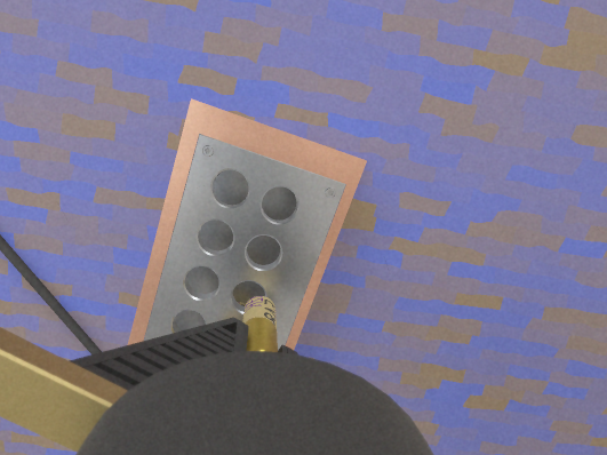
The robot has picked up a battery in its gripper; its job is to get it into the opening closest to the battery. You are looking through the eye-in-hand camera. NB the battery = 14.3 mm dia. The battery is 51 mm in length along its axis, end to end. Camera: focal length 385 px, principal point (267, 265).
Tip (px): (260, 310)
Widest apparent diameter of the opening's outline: 34 px
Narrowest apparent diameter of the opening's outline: 32 px
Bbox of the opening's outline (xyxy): [231, 281, 265, 313]
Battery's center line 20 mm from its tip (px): (259, 329)
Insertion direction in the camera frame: [-0.01, -0.27, 0.96]
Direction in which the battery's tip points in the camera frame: [0.00, -0.28, 0.96]
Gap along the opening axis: 3 mm
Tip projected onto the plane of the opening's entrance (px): (260, 307)
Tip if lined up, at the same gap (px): (248, 300)
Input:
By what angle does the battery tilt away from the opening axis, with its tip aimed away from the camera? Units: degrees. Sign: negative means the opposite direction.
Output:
-0.6
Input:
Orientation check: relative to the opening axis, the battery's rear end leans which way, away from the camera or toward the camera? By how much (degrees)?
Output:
0.6° away
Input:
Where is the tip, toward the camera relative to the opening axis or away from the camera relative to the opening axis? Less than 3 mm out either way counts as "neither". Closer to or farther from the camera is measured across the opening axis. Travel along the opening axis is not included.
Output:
Away
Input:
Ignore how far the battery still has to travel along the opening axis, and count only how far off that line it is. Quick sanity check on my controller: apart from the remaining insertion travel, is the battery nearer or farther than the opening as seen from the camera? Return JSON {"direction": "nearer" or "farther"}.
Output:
{"direction": "farther"}
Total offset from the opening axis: 7 mm
